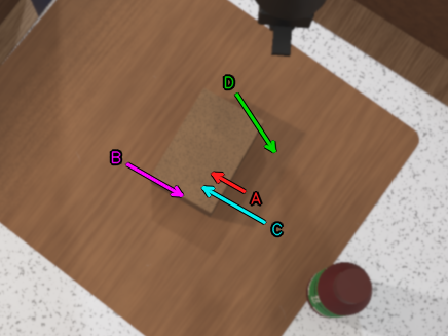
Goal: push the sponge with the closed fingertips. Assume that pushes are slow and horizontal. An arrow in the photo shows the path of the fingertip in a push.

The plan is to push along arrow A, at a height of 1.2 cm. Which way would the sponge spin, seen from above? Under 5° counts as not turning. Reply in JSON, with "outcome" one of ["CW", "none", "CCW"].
{"outcome": "CW"}
